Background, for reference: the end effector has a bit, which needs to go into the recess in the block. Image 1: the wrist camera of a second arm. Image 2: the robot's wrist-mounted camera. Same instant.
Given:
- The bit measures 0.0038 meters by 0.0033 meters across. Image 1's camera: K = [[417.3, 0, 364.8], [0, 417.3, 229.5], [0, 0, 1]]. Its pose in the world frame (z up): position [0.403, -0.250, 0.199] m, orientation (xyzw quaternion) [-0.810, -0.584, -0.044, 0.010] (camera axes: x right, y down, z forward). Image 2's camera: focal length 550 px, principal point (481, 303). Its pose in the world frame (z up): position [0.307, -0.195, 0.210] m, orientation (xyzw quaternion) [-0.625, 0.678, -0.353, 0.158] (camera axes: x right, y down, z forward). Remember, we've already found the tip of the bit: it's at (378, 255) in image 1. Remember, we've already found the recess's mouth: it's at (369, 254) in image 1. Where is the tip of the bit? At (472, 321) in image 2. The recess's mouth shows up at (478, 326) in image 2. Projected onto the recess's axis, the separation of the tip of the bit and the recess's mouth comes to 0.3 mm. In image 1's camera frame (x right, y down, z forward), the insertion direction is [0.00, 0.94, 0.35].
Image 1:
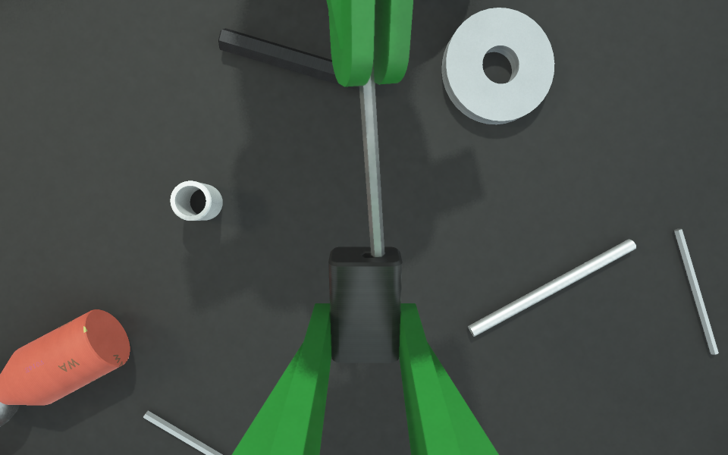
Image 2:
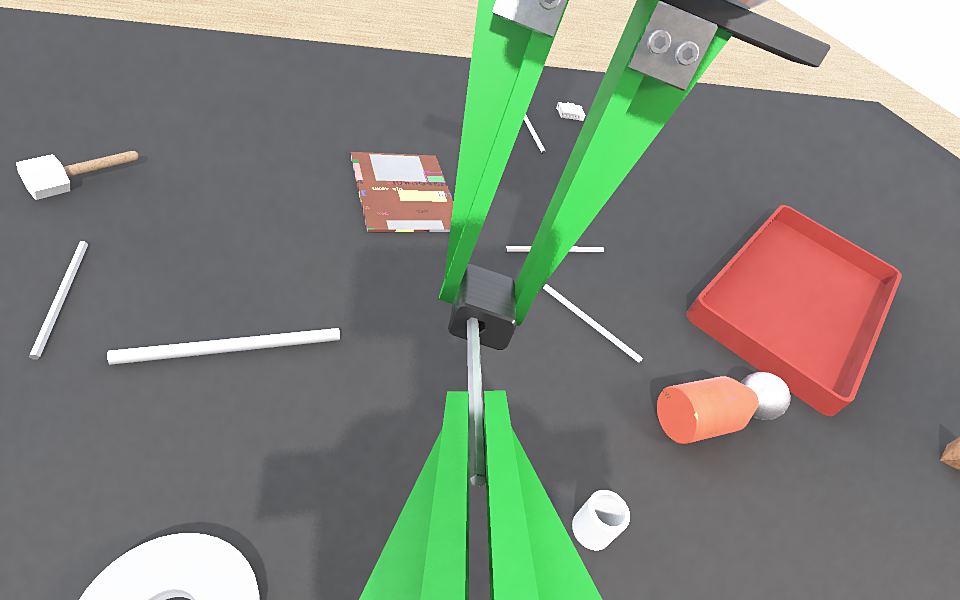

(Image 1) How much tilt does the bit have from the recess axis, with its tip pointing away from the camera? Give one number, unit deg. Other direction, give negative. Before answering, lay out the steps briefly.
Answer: Tip at (378, 255)
30 mm back along its center line: (371, 148)
If it were straight, that would be at (379, 147)
The difference has a component of 0.3 px nearer to the camera
At about 0.63 px/mm, that's 0.3 / 0.63 = 0.5 mm
Its rear end leans asin(0.5 / 30) = 1° that way, so its tip points further from the camera
So: +1
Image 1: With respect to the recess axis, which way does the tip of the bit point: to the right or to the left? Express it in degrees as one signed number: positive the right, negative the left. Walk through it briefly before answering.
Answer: Tip at (378, 255)
30 mm back along its center line: (371, 148)
If it were straight, that would be at (379, 147)
The difference has a component of 8.1 px to the left
At about 3.9 px/mm, that's 8.1 / 3.9 = 2.1 mm
Its rear end leans asin(2.1 / 30) = 4° that way, so its tip points to the right
So: +4
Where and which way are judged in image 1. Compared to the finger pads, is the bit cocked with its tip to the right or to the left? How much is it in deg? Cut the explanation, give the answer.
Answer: 1 deg right
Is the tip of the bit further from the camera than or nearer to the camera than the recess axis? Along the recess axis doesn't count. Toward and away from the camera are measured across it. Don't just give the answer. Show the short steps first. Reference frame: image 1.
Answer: Image 1: tip at (378, 255), recess at (369, 254)
Image 2: tip at (472, 321), recess at (478, 326)
Let g be the gap along the axis, d the offset away from image 1's camera, and s the offset to the right in image 1
s ≈ 2.4 mm
In image 1 it looks -0.2 mm out along the axis: 0.92 g + 0.4 d = -0.2
In image 2 it looks -1.4 mm out along the axis: 0.49 g + 0.84 d - 0.25 s = -1.4
Solving: g = 0.3 mm, d = -1.1 mm
So: nearer
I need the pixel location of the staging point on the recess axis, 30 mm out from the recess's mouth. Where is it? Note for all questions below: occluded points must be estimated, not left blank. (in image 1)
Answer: (369, 148)
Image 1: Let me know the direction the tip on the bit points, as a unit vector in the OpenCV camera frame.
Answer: [0.07, 0.93, 0.36]
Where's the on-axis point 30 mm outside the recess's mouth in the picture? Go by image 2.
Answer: (474, 380)
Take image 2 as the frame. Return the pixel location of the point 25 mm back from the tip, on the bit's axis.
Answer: (474, 366)
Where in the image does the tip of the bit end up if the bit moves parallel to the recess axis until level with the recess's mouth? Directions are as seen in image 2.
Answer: (472, 321)
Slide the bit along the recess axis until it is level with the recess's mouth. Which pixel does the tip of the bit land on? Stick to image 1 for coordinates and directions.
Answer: (378, 256)
